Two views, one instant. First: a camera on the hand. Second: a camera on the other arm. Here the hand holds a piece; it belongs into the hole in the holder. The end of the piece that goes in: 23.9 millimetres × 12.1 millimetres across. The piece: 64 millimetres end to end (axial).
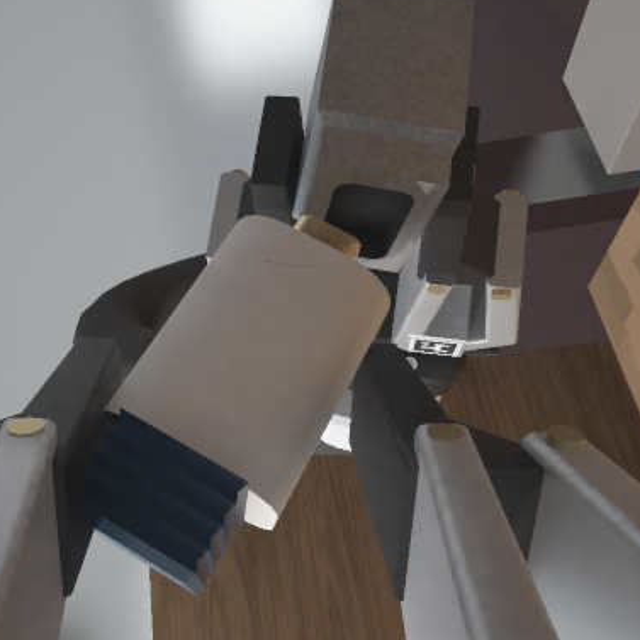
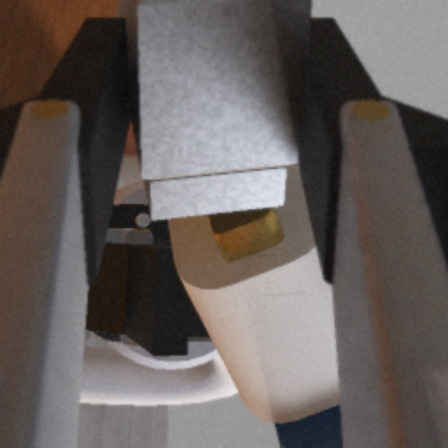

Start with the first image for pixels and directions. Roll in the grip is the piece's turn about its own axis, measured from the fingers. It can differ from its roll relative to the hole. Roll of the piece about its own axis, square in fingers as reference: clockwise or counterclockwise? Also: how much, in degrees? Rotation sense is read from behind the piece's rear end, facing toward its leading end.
0°
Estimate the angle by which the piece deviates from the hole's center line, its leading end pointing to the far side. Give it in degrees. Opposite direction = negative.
+3
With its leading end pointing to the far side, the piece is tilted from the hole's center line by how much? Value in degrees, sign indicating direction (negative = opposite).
+3
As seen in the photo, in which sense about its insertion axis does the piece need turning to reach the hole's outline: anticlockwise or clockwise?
clockwise
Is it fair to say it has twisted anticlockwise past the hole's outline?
Yes
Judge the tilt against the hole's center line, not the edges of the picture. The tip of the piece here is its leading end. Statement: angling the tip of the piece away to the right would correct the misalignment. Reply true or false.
false
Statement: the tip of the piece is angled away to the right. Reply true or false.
true
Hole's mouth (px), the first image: [362, 224]
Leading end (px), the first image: [325, 256]
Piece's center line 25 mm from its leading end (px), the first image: [258, 364]
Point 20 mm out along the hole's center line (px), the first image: [350, 320]
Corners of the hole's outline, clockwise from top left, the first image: [336, 180], [419, 194], [383, 261], [314, 249]
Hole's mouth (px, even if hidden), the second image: [199, 153]
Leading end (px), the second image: [231, 185]
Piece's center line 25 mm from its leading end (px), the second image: [270, 270]
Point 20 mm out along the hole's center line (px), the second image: [198, 235]
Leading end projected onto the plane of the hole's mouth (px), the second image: [233, 152]
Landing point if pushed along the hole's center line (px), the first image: [329, 221]
